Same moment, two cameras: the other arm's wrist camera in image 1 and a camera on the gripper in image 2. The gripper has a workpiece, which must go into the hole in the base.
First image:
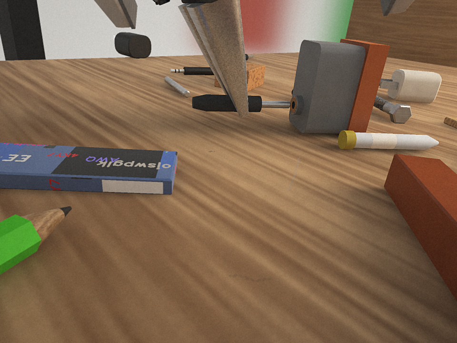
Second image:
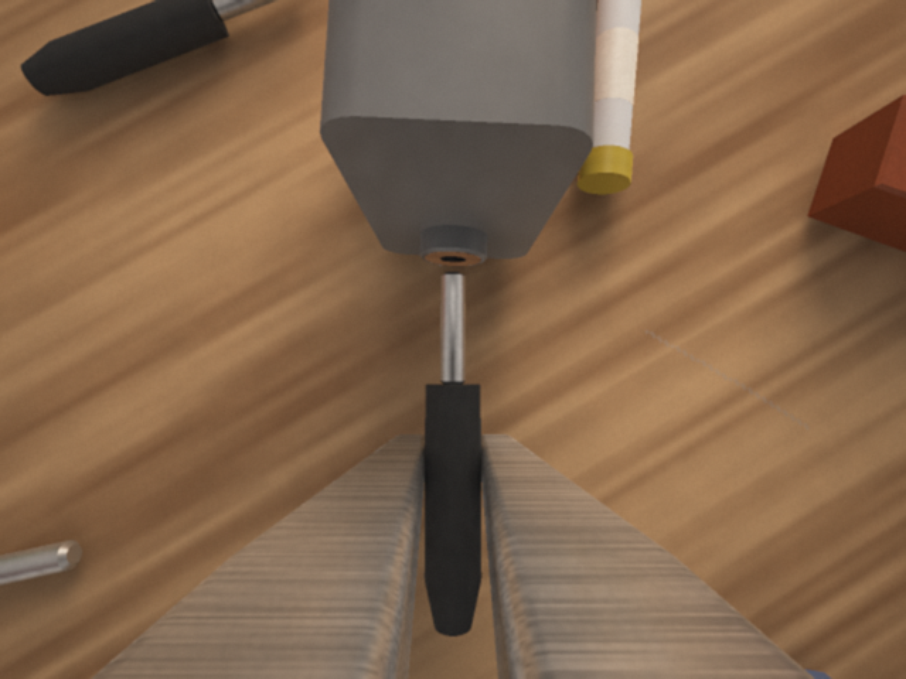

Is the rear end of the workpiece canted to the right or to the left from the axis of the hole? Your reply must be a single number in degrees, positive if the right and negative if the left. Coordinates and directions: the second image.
2.7

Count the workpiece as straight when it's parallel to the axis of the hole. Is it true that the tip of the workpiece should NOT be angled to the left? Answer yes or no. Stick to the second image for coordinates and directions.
yes

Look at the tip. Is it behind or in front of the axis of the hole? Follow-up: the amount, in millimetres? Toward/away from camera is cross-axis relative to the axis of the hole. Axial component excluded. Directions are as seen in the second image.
In front, 0.1 mm
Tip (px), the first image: (289, 104)
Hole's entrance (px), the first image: (293, 105)
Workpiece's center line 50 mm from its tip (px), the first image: (201, 102)
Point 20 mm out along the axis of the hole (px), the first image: (259, 103)
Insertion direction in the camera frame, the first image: [0.98, -0.01, 0.20]
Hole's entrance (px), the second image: (453, 259)
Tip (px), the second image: (453, 273)
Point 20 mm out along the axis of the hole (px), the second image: (447, 382)
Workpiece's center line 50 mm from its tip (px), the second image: (453, 593)
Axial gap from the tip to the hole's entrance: 2.3 mm
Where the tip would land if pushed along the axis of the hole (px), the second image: (453, 259)
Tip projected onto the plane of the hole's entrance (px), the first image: (293, 104)
